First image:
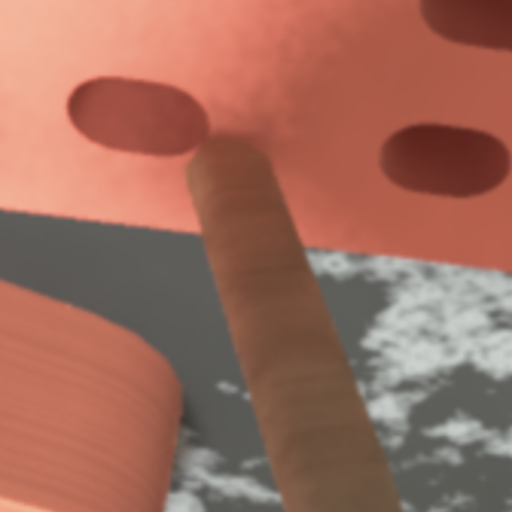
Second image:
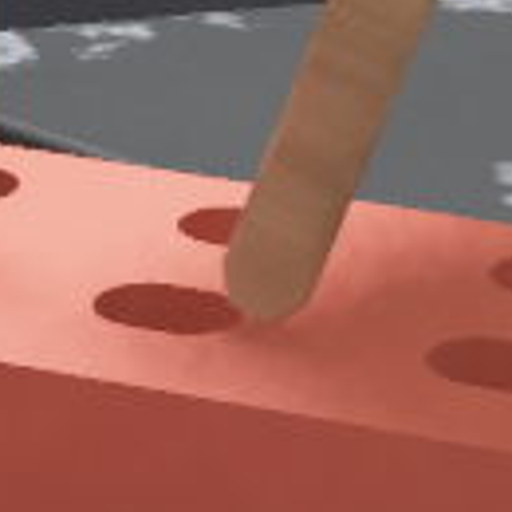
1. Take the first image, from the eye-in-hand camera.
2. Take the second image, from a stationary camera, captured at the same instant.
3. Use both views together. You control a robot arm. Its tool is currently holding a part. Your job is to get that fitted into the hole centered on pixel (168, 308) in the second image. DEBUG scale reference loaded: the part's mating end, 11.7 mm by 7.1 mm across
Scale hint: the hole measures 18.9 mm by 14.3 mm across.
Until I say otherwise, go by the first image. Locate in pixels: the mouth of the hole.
(138, 117)
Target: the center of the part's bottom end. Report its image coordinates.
(222, 152)
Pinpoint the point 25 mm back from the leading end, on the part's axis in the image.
(263, 273)
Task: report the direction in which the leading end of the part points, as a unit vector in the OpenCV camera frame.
[-0.35, -0.61, 0.71]
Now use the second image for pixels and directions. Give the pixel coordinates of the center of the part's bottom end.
(253, 310)
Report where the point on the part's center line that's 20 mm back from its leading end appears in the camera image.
(316, 159)
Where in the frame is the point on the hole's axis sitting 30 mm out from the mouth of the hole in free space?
(172, 70)
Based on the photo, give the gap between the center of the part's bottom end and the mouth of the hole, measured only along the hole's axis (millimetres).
2
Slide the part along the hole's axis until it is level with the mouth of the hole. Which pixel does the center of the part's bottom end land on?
(253, 329)
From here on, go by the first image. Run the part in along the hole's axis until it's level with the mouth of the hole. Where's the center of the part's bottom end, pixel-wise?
(224, 140)
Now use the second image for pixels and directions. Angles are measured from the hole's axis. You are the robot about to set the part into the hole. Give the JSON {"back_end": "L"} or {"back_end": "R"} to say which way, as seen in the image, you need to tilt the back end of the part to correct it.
{"back_end": "L"}
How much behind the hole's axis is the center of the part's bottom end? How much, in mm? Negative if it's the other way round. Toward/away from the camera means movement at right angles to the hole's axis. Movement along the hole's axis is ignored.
-6
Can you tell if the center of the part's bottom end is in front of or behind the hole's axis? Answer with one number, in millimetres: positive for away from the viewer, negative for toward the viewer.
-6
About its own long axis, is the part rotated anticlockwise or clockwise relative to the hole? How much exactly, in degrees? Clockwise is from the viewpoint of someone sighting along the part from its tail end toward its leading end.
2° clockwise
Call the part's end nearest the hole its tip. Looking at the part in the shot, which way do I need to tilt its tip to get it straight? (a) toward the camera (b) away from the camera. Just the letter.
b
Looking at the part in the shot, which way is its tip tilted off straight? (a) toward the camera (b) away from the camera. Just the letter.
a
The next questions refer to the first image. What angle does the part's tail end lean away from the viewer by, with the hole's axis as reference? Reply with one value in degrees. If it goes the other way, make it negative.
-13
